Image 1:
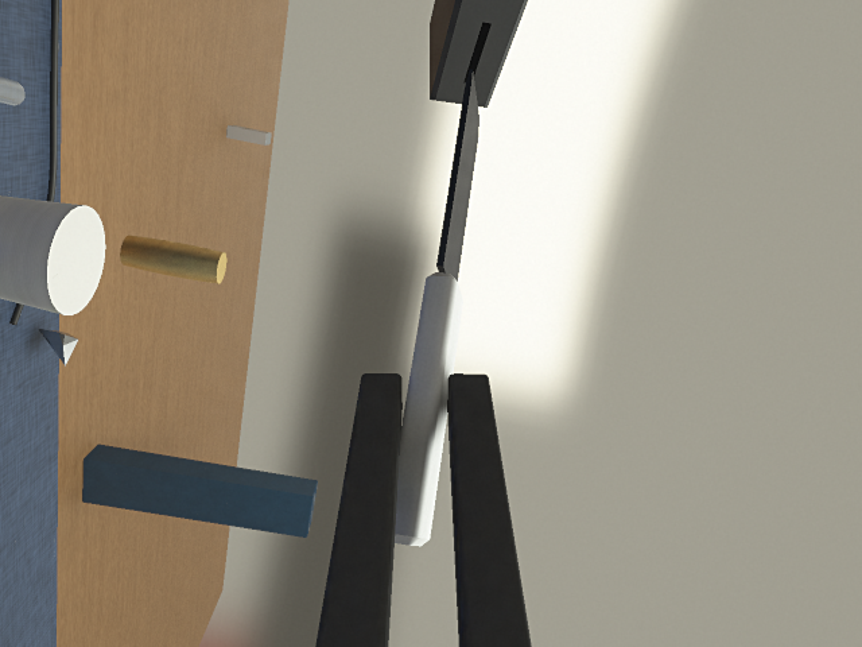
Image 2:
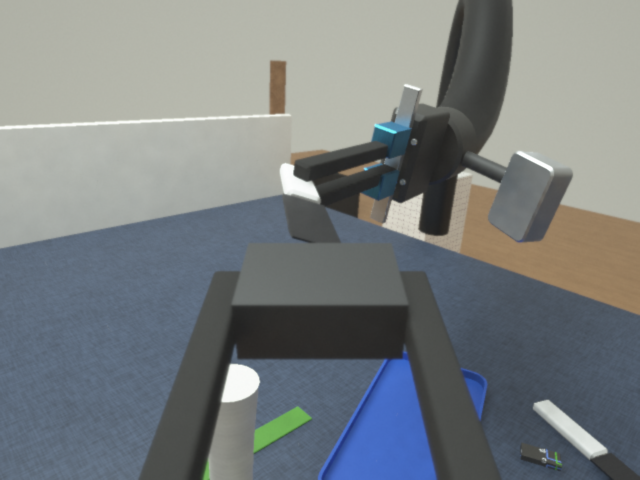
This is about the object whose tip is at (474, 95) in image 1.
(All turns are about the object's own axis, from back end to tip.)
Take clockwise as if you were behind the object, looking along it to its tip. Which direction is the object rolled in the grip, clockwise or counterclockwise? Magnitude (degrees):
10° counterclockwise
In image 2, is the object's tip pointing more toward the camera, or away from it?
toward
